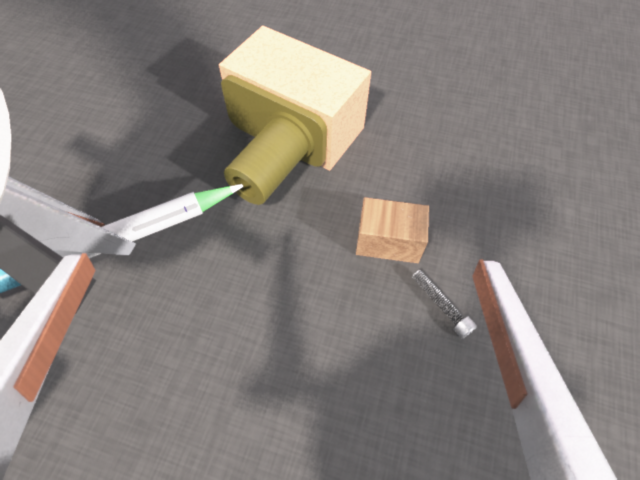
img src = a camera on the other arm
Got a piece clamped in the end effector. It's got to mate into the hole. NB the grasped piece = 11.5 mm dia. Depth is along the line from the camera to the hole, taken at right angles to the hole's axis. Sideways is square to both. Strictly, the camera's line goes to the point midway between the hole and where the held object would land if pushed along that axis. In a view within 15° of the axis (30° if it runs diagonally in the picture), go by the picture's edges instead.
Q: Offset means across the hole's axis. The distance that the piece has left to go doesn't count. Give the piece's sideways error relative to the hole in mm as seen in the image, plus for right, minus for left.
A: -1.2 mm
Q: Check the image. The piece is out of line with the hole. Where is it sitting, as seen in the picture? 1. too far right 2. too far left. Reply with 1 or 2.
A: 2
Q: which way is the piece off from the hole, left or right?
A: left
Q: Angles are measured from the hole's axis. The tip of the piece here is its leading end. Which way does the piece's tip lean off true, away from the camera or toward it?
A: Toward
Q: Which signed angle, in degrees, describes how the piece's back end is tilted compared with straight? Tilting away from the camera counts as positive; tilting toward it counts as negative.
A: +19°
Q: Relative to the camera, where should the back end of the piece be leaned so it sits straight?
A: Toward the camera
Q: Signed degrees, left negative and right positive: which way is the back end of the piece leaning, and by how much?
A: -26°
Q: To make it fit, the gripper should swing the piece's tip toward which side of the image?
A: Left
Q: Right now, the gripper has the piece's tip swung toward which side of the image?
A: Right
